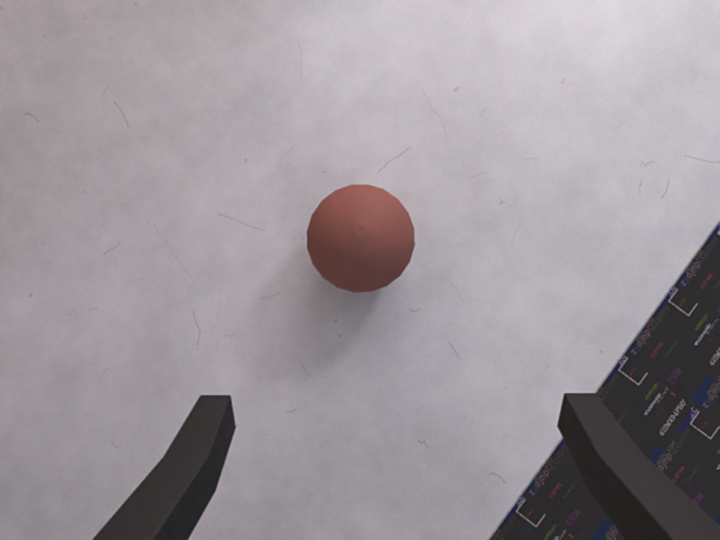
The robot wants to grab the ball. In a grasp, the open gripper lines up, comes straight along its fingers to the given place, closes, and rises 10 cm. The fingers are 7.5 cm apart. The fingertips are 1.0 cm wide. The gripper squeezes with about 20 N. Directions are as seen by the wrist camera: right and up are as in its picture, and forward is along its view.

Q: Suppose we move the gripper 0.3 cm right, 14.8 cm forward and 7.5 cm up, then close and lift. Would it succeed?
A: No.

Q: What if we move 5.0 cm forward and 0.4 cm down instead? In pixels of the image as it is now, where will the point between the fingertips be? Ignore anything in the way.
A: (385, 381)

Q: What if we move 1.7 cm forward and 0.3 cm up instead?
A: (391, 382)

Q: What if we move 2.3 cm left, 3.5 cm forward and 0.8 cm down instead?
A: (312, 405)

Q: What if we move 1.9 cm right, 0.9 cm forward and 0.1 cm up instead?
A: (469, 399)
